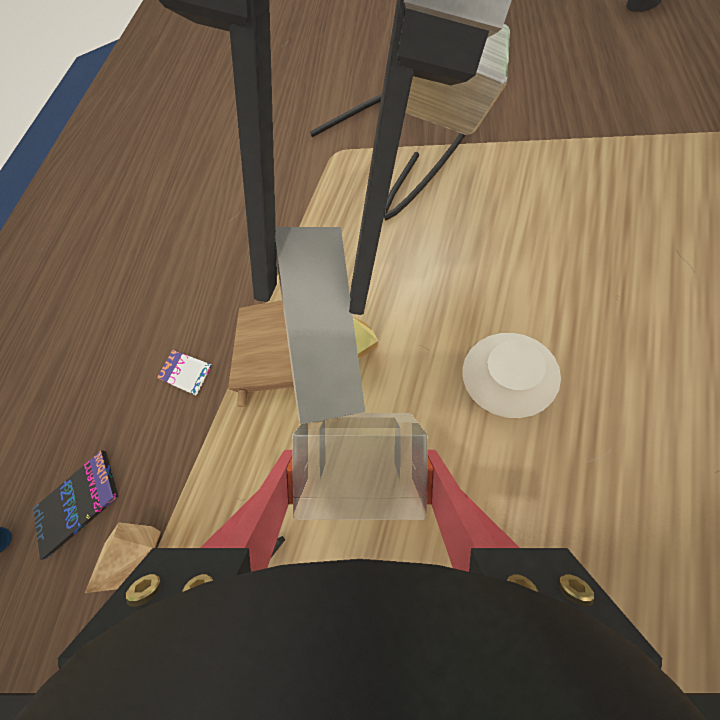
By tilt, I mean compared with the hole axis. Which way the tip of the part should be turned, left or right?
It should be turned to the left.
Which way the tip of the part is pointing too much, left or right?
It points too much to the right.
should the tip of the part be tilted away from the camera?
yes
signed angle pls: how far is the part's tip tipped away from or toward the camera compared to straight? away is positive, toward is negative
-2°
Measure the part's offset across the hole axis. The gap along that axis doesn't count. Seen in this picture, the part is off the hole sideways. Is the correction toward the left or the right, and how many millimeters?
Toward the right, 9.2 mm
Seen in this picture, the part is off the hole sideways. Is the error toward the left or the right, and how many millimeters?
Toward the left, 9.2 mm
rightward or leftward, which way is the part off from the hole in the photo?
leftward
